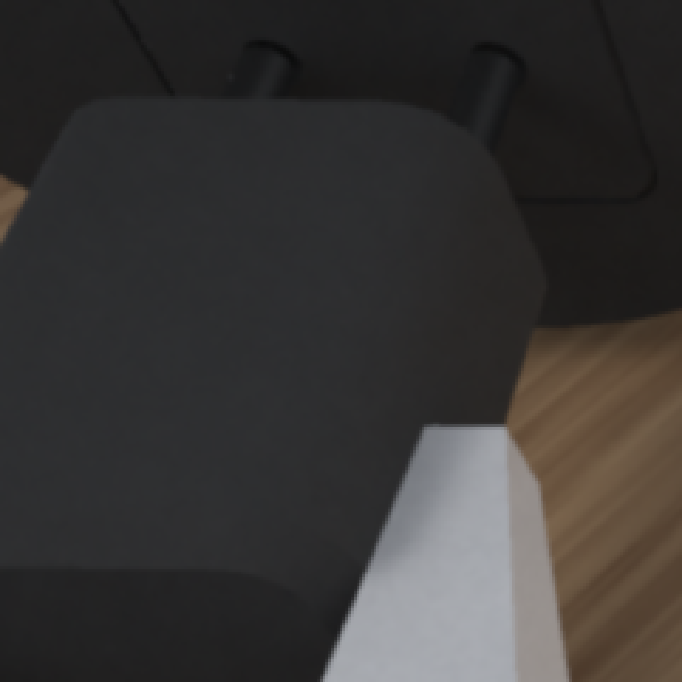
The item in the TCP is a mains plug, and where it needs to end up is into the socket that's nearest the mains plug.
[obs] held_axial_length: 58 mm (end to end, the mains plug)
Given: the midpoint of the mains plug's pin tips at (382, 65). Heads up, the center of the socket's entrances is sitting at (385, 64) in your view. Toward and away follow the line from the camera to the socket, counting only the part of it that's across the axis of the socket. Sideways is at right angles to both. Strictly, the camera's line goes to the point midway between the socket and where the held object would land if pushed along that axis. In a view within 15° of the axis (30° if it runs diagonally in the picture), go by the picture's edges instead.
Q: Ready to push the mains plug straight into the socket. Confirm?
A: Yes. It's lined up and straight, so guide it straight in.
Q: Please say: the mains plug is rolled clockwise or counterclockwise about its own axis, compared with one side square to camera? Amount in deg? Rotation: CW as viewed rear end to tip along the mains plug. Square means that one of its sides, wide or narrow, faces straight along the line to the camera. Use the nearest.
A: Counterclockwise, 35°
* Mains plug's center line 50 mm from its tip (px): (178, 551)
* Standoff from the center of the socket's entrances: 0 mm
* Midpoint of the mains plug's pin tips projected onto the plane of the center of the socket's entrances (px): (382, 64)
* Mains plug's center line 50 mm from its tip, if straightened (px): (180, 551)
